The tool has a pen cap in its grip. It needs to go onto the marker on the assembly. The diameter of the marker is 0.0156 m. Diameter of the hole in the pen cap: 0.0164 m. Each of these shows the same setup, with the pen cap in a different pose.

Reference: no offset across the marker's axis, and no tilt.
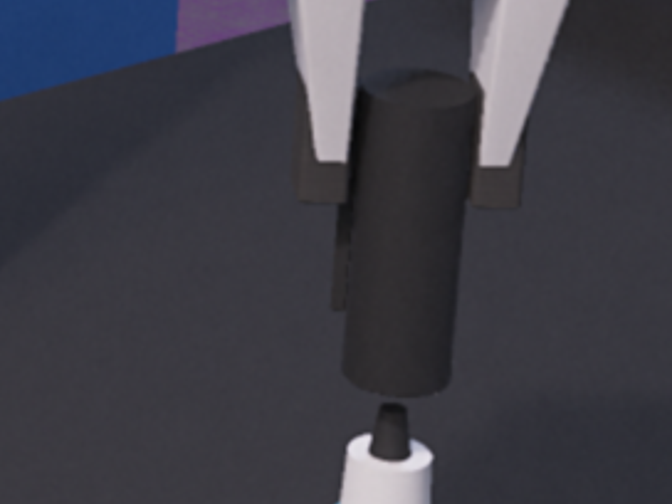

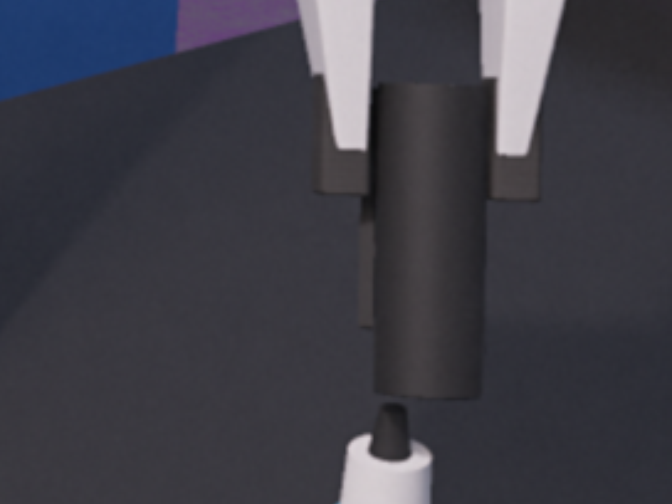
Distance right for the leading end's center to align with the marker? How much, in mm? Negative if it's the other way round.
-5.7
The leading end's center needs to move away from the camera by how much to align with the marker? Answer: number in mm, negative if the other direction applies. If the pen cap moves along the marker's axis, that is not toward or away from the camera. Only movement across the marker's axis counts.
5.4
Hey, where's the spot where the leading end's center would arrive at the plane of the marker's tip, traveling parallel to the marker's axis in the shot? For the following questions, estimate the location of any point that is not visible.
(425, 425)

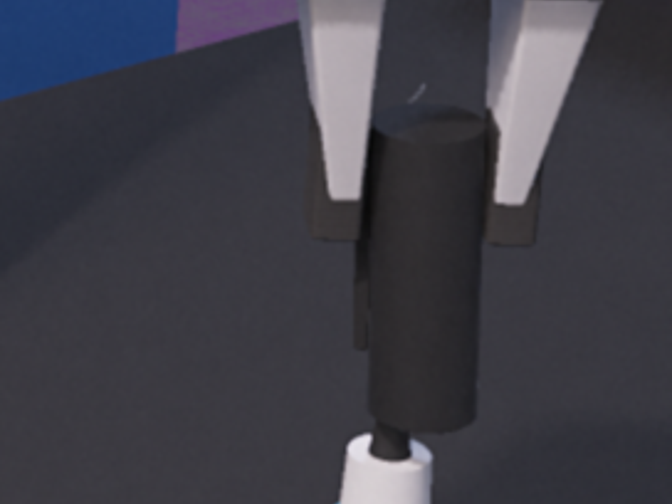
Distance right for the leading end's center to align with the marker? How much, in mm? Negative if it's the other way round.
-4.9
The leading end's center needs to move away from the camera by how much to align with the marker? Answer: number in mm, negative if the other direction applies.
1.9
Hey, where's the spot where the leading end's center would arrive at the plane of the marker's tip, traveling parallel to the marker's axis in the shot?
(421, 416)

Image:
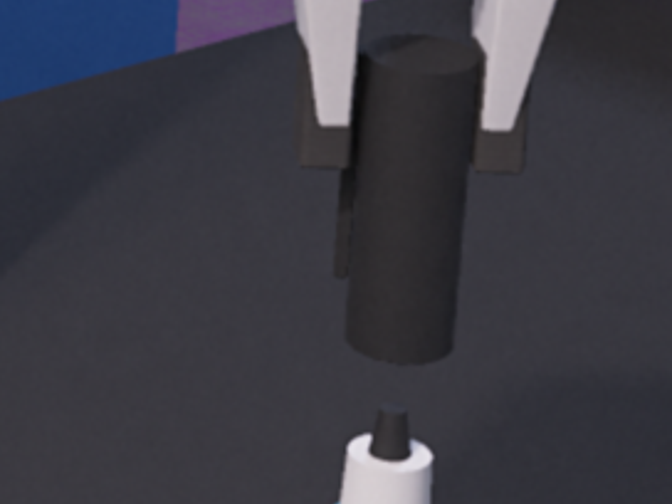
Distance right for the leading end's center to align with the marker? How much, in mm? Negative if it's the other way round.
0.0
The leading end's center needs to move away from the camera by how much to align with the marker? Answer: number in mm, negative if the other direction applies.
0.0
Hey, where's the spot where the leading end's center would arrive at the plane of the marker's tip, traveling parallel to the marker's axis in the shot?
(393, 408)

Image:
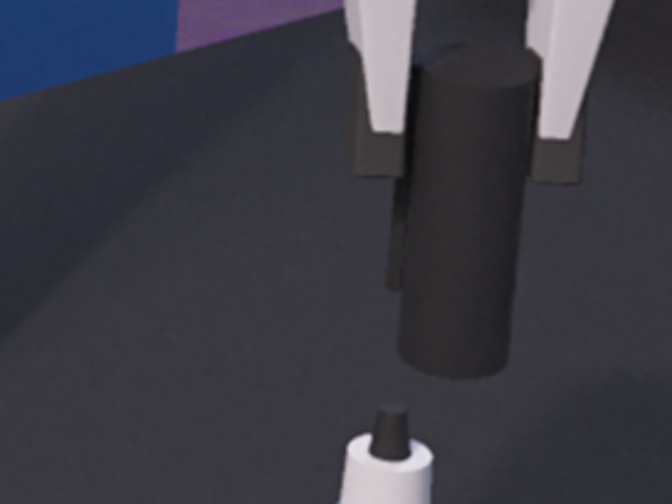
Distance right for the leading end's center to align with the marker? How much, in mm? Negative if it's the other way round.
-9.1
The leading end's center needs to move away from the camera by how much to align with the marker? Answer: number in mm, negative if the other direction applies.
9.1
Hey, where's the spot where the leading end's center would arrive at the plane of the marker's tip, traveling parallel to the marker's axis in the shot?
(445, 437)

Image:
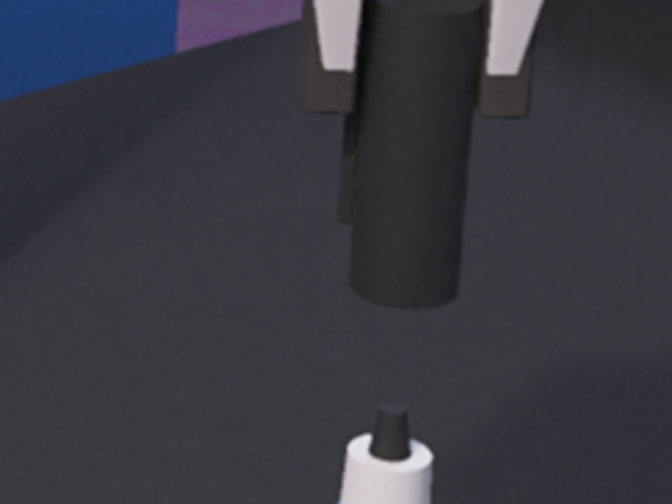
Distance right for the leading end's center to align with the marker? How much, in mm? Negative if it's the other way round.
-0.1
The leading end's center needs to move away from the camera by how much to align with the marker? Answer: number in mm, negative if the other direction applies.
0.3
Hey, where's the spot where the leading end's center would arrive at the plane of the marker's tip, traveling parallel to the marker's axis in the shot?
(393, 408)

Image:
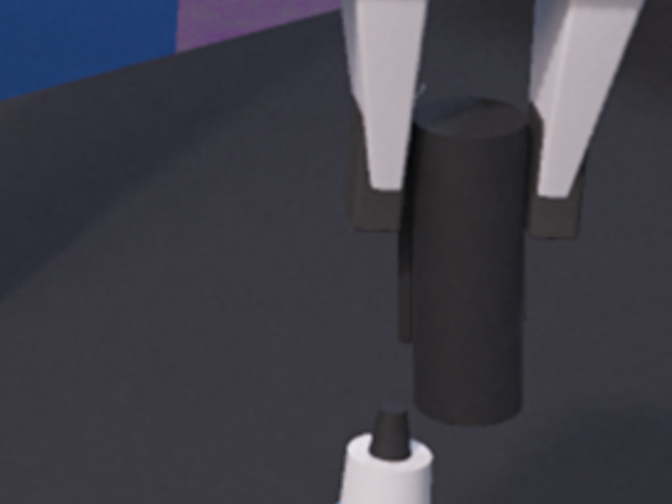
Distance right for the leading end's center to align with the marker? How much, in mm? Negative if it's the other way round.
-12.5
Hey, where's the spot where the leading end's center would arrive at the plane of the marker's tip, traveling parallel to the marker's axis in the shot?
(467, 411)
